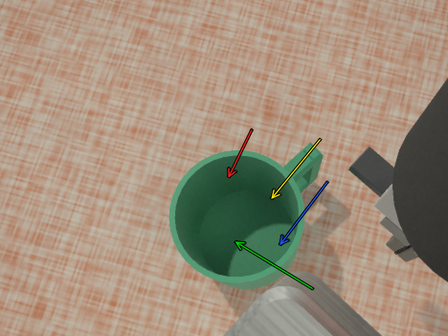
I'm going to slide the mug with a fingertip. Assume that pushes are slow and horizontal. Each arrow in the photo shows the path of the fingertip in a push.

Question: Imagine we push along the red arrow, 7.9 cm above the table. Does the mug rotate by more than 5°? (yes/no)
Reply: yes

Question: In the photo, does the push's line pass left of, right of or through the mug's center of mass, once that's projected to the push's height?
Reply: Left of it

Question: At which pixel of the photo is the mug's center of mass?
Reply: [250, 223]
